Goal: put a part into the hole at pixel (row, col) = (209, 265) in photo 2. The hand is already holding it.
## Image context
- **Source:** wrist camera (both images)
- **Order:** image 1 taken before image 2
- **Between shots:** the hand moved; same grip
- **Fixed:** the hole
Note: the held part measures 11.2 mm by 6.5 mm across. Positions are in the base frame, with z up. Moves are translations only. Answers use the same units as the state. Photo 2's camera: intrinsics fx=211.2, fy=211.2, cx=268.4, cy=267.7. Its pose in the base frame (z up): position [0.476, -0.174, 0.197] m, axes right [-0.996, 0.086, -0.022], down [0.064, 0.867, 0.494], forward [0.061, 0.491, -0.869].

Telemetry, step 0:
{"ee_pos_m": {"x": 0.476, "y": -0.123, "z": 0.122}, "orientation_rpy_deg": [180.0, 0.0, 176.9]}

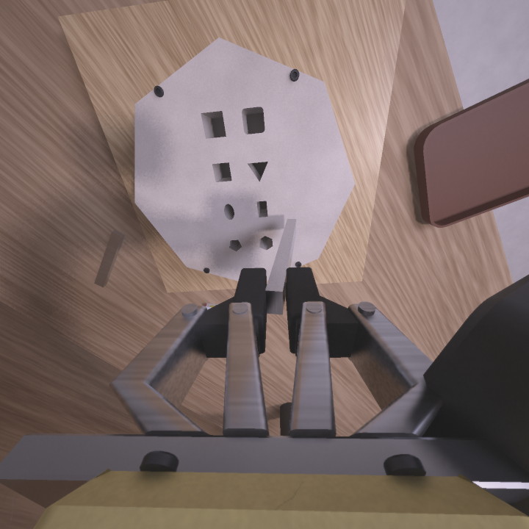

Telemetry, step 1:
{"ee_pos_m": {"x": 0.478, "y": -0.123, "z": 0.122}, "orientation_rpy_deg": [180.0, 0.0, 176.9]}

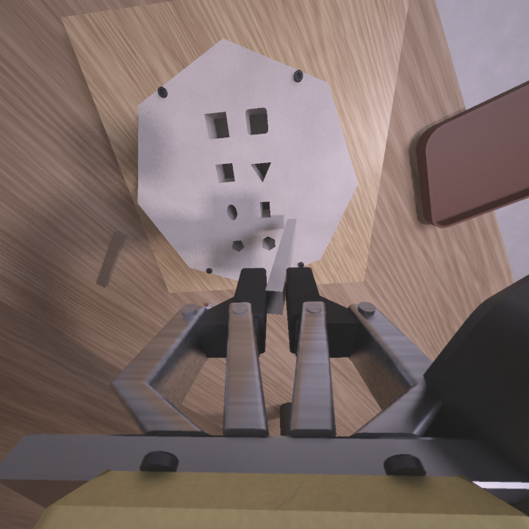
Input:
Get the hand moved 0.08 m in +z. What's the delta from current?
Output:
{"x": 0.000, "y": 0.000, "z": 0.080}
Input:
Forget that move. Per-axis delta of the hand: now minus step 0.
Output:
{"x": 0.002, "y": 0.000, "z": 0.000}
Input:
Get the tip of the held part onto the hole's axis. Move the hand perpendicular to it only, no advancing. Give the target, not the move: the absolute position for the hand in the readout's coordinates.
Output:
{"x": 0.497, "y": -0.133, "z": 0.122}
